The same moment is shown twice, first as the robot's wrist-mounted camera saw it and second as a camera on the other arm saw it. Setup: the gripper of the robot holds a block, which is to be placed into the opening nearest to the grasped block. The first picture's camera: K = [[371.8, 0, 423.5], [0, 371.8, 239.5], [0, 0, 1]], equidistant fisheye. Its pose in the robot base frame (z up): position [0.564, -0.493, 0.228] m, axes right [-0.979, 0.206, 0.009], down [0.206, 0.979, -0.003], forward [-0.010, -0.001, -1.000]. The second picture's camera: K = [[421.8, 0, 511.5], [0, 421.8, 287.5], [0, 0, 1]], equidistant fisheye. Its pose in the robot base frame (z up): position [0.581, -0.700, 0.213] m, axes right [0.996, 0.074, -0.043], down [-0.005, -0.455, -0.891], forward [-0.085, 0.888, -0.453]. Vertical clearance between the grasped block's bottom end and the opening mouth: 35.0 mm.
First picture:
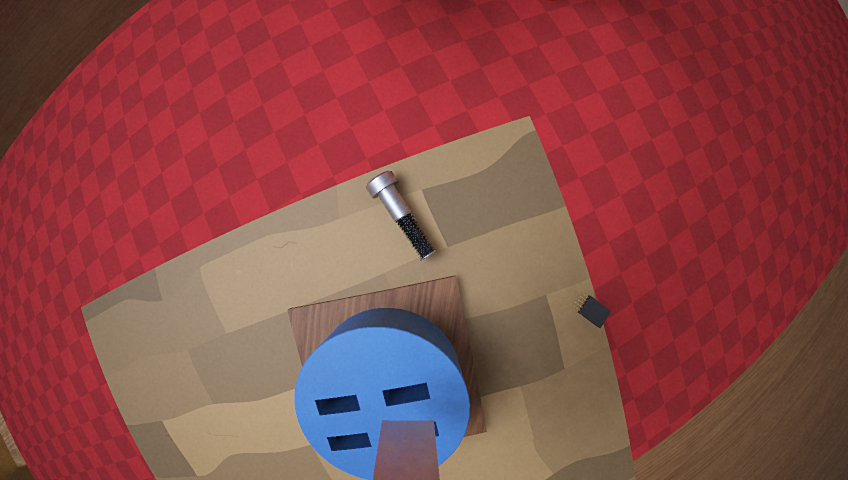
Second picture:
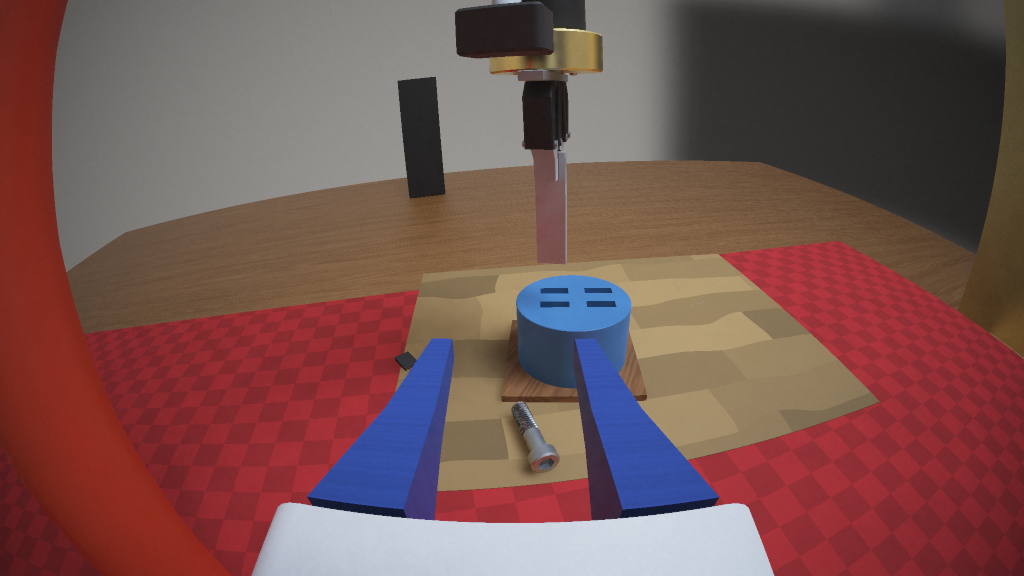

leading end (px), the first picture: (408, 428)
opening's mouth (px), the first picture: (406, 394)
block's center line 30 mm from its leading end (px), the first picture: (406, 473)
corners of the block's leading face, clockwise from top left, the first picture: (381, 420), (433, 420), (433, 435), (382, 435)
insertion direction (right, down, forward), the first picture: [-0.01, 0.00, 1.00]
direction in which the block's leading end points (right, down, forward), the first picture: [-0.02, -0.05, 1.00]
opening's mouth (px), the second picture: (554, 304)
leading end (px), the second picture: (552, 261)
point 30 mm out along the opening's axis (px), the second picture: (554, 268)
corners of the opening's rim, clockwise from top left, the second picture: (540, 301), (569, 301), (569, 307), (540, 307)
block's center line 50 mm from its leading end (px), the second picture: (551, 193)
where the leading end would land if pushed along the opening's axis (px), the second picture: (552, 304)
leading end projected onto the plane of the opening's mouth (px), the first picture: (410, 394)

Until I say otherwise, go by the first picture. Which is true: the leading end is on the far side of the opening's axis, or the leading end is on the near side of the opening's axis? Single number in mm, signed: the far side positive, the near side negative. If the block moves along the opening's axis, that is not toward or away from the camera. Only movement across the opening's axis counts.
-0.5

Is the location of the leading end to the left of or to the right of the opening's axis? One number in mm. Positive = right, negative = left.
1.9

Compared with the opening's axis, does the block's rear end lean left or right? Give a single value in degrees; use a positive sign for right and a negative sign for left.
1

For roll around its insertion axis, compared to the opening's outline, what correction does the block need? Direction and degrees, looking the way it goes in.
Counterclockwise 12°
